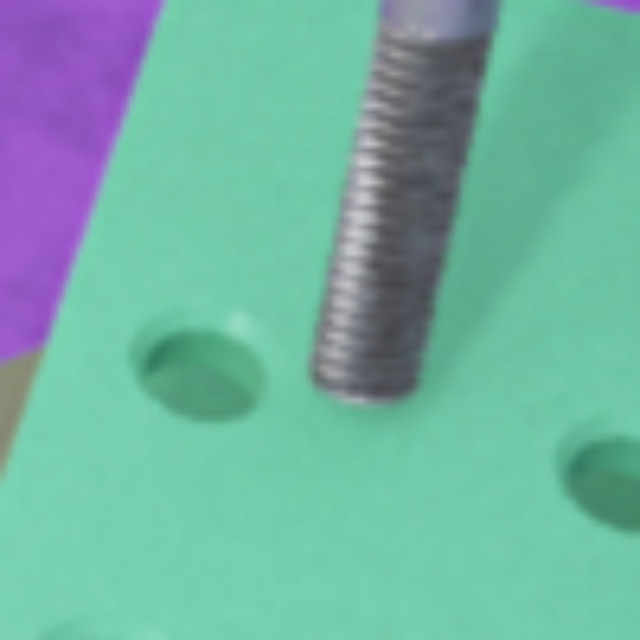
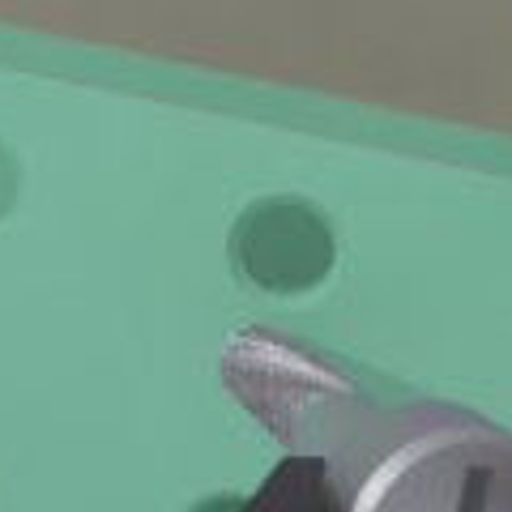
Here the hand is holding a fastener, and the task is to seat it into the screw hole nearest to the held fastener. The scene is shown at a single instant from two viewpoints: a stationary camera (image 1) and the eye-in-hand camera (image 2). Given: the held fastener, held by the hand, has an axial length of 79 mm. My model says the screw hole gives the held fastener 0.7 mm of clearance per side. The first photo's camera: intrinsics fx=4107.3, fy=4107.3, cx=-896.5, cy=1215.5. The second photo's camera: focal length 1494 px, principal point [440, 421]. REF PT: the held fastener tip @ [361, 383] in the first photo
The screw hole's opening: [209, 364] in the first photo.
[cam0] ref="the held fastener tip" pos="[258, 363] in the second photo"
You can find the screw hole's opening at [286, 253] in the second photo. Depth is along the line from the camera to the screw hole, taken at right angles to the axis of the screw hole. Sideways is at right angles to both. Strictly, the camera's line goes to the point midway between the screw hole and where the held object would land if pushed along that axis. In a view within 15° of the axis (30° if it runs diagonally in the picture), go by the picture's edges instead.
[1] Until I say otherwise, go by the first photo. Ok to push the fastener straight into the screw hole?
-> No. Tilt the fastener's back end 7° right and 20° to the near side, pivoting on its tip. Shift the fastener 15.7 mm left. Then slide it straight in.
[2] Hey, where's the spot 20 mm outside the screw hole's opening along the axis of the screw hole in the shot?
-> [251, 229]
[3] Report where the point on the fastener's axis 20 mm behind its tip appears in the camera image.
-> [398, 205]
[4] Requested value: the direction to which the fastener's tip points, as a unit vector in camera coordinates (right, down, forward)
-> [0.00, 0.79, 0.62]
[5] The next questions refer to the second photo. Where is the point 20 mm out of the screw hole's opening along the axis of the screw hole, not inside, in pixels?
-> [271, 284]
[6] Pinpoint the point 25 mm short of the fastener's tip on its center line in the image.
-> [306, 406]
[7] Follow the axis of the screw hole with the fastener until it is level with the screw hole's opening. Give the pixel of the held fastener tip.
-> [261, 356]
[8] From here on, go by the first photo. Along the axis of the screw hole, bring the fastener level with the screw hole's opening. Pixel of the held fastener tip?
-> [353, 406]
